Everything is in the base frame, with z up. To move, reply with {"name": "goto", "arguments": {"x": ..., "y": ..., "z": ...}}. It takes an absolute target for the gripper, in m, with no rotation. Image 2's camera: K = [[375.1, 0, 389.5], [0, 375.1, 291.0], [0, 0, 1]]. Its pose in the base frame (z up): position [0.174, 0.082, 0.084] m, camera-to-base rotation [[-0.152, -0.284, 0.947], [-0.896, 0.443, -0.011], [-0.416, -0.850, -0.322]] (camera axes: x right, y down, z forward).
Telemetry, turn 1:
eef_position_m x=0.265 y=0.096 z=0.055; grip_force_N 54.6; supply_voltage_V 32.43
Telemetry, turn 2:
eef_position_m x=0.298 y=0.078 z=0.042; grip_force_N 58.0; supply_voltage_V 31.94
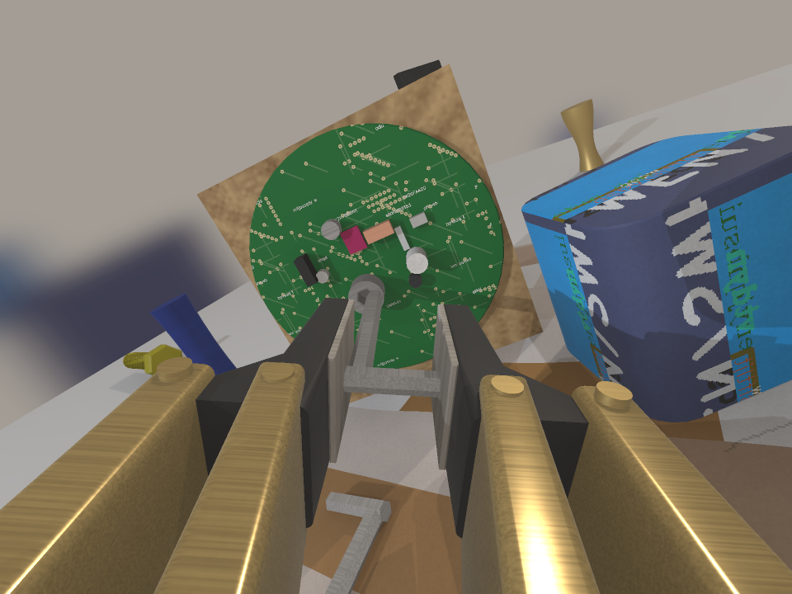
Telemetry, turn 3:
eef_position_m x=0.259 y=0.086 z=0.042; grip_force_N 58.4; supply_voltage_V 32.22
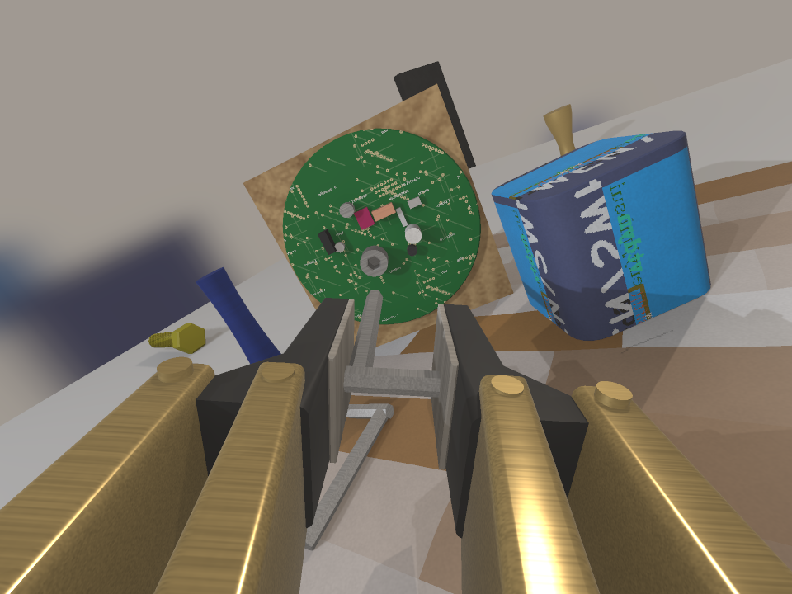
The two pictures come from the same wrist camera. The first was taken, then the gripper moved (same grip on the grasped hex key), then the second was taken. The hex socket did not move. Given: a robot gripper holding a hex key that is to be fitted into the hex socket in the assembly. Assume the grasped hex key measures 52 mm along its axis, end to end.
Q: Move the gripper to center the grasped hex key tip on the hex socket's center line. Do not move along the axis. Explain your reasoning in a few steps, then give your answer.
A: Now at x=0.259 y=0.086 z=0.042
Move by x=0.001 y=0.003 z=0.000
x: 0.259 + 0.001 = 0.260
y: 0.086 + 0.003 = 0.089
z: 0.042 + 0.000 = 0.042
So: {"name": "goto", "arguments": {"x": 0.260, "y": 0.089, "z": 0.042}}

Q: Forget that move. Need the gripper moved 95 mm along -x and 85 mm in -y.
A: {"name": "goto", "arguments": {"x": 0.164, "y": 0.001, "z": 0.042}}

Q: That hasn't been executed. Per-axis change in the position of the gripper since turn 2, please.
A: x=-0.039 y=0.008 z=0.000

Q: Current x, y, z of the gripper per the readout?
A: x=0.259 y=0.086 z=0.042
